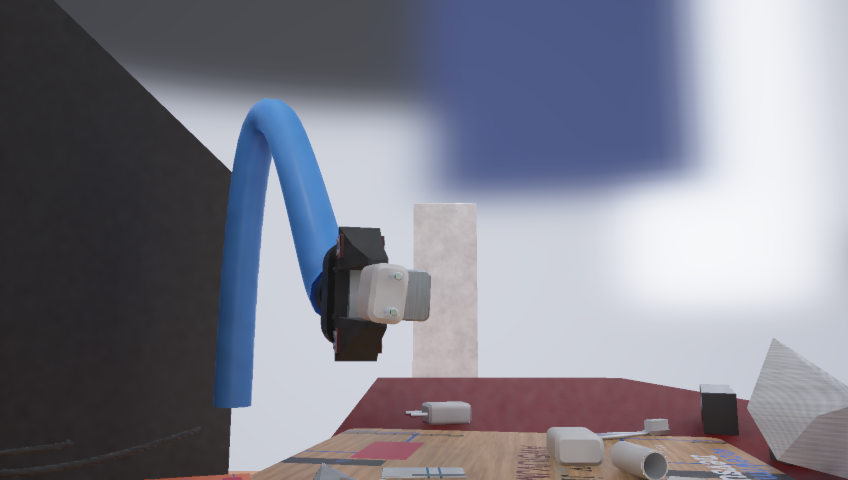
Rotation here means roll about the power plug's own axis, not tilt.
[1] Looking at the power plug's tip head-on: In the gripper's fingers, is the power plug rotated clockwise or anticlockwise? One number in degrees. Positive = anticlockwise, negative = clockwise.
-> -6
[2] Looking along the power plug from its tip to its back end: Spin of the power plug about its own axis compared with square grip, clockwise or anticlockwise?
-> clockwise
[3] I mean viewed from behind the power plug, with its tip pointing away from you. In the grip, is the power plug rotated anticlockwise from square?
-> yes
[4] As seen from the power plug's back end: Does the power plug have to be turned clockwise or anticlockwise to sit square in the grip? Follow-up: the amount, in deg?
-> clockwise, 6 deg
